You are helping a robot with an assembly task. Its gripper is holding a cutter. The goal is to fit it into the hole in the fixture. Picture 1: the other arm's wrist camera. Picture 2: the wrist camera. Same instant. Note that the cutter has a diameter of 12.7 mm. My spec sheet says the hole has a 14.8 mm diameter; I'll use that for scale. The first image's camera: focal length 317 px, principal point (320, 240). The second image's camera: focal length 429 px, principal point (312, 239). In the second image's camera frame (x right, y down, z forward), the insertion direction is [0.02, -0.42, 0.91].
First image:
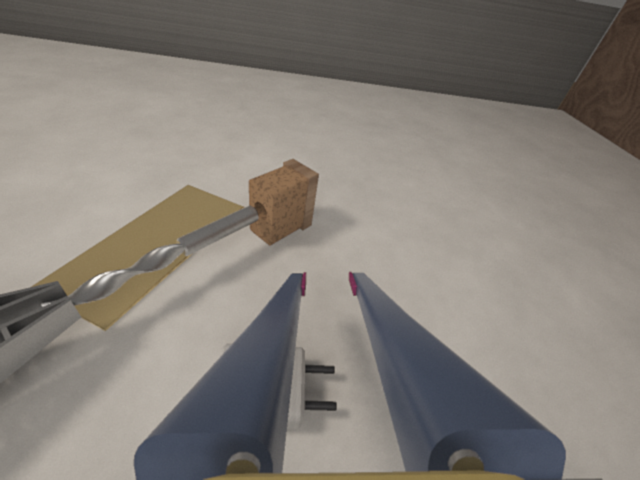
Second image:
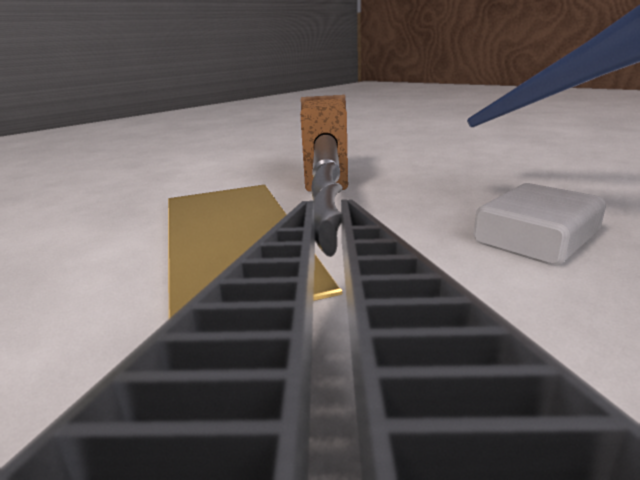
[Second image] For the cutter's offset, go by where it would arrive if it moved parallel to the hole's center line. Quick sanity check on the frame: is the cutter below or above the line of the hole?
Above
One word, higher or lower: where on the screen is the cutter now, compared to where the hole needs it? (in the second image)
higher
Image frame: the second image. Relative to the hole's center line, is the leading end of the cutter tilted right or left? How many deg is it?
0°
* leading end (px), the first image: (254, 212)
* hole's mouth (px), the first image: (260, 210)
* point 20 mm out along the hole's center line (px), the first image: (238, 221)
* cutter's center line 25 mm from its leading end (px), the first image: (225, 226)
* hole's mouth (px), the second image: (325, 144)
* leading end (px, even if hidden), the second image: (325, 145)
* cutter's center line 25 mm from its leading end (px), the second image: (325, 156)
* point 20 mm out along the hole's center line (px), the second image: (325, 153)
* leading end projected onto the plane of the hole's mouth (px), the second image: (325, 143)
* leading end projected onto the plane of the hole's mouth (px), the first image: (260, 209)
